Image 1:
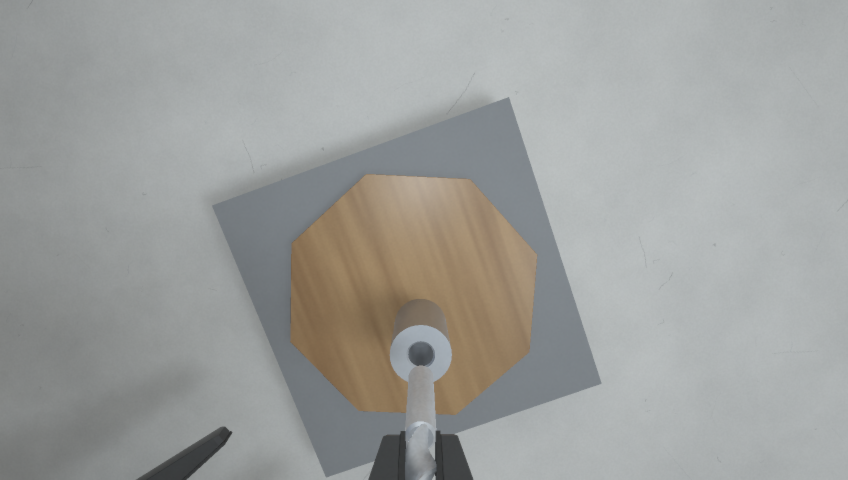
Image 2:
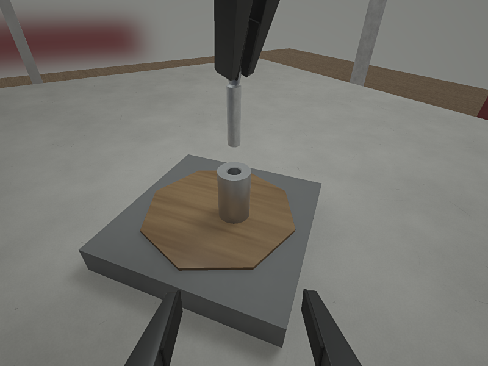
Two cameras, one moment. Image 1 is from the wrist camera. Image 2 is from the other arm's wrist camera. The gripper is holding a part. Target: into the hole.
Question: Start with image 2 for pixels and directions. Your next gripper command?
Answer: It's lined up and straight, so slide it straight in.
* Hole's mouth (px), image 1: (420, 355)
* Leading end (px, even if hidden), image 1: (420, 376)
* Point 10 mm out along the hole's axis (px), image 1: (420, 367)
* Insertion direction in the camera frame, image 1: [-0.01, -0.13, 0.99]
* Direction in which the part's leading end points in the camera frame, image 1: [0.00, -0.14, 0.99]
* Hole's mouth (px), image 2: (234, 170)
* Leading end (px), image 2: (233, 144)
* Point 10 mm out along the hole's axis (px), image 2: (234, 155)
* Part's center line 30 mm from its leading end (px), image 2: (233, 87)
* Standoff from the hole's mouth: 1.63 cm
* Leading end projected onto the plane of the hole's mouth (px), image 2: (233, 170)
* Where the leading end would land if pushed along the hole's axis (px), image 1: (420, 354)
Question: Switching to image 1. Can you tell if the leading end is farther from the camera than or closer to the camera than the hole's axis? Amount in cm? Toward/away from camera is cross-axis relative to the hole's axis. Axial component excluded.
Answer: Closer, 0.01 cm
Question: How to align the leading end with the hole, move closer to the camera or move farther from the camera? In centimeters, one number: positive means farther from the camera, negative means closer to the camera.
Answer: +0.01
